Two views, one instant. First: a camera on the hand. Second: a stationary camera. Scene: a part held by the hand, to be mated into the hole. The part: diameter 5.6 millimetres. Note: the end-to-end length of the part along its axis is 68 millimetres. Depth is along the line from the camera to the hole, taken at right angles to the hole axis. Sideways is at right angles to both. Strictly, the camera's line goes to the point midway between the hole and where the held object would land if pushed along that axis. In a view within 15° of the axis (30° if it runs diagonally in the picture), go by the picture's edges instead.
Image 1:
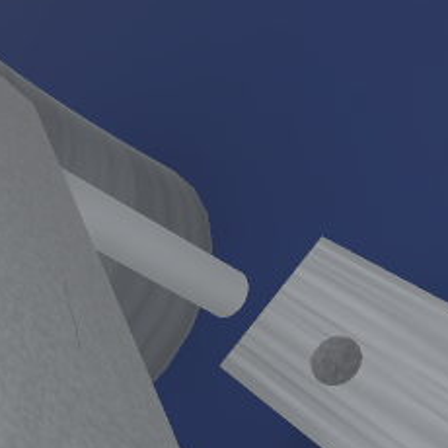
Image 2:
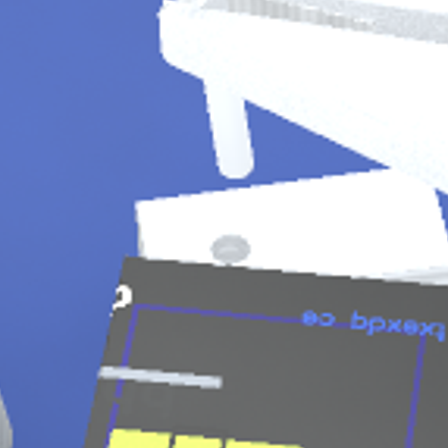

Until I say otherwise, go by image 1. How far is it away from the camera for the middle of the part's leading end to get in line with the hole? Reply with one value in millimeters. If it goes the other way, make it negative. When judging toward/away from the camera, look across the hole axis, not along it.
1
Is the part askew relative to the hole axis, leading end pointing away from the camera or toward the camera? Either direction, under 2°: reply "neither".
toward
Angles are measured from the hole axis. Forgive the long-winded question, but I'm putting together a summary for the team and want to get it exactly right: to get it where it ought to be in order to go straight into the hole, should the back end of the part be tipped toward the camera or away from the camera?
Toward
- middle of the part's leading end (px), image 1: (232,296)
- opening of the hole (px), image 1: (335,360)
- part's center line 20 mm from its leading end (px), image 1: (98,220)
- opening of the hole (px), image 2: (230,249)
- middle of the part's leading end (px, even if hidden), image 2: (236,166)
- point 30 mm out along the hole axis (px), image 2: (226,119)
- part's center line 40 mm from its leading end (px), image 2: (211,17)
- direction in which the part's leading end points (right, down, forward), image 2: [0.12, 0.63, 0.77]
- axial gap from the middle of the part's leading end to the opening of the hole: 22 mm
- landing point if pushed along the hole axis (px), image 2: (239,259)
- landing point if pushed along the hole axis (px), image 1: (329,381)
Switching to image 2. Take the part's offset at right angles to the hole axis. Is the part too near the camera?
Yes
